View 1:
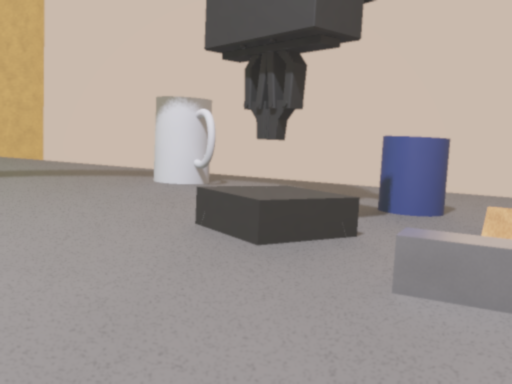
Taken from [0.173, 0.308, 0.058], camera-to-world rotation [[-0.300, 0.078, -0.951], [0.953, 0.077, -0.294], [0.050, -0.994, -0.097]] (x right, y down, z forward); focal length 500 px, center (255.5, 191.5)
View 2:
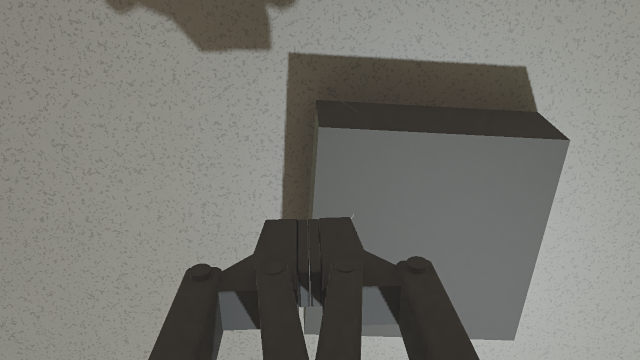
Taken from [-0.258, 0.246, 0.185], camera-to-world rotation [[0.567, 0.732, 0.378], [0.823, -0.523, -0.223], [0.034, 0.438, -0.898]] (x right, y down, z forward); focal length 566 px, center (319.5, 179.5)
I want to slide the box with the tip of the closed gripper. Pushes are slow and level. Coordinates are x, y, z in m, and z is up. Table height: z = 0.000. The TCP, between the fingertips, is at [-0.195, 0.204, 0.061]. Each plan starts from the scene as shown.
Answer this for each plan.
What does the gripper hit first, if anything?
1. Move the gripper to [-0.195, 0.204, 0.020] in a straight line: The box
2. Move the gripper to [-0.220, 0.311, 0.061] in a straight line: Nothing
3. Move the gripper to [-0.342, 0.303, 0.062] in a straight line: The cylinder
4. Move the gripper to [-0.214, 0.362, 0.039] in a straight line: Nothing
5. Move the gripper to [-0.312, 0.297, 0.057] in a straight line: The cylinder
